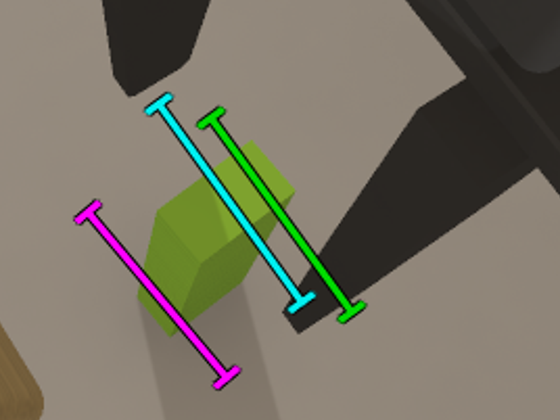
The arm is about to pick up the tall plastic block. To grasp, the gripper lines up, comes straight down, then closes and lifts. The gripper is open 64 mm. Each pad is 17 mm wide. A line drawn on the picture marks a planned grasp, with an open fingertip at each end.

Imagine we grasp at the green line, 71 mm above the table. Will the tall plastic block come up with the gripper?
Yes
